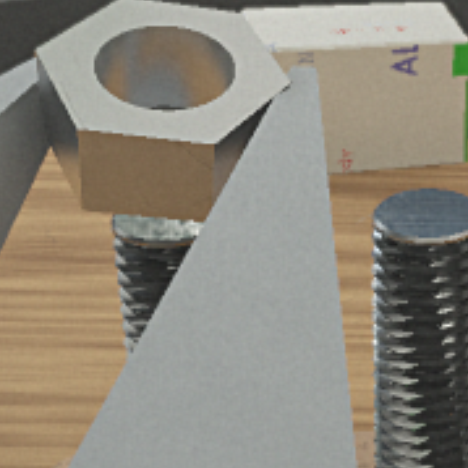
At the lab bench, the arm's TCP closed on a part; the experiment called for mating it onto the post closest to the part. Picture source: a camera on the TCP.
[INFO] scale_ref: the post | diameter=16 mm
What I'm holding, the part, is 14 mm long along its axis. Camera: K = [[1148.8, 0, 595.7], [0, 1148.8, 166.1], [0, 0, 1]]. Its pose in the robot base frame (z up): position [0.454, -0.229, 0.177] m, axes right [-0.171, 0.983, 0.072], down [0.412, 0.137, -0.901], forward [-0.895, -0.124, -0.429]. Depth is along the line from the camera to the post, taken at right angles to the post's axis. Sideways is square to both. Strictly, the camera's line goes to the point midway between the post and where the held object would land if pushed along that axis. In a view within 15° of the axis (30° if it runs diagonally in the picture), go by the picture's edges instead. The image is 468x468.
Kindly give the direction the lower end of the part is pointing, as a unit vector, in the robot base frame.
[-0.24, -0.23, -0.94]
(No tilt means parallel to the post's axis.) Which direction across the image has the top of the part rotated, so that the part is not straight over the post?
Right
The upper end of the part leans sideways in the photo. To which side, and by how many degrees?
Right, 4°
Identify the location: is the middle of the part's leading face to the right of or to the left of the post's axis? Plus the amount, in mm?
0.1 mm left
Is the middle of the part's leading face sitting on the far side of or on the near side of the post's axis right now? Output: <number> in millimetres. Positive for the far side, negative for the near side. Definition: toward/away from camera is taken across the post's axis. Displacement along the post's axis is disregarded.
0.0
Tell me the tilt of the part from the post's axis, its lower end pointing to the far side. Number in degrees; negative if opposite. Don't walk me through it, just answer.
19
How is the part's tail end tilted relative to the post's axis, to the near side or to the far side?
Near side
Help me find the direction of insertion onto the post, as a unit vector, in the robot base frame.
[0.00, 0.00, -1.00]
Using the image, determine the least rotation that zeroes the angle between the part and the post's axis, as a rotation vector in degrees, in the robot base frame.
[13, -14, 0]
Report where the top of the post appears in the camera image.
(172,213)
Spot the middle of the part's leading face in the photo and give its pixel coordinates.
(165,147)
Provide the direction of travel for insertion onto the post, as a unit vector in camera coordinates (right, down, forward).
[-0.07, 0.90, 0.43]
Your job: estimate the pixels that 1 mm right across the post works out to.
8.0
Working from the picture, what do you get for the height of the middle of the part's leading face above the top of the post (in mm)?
9.6
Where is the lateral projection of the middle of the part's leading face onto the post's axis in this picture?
(166,147)
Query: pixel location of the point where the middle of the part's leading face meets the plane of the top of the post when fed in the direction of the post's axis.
(172,213)
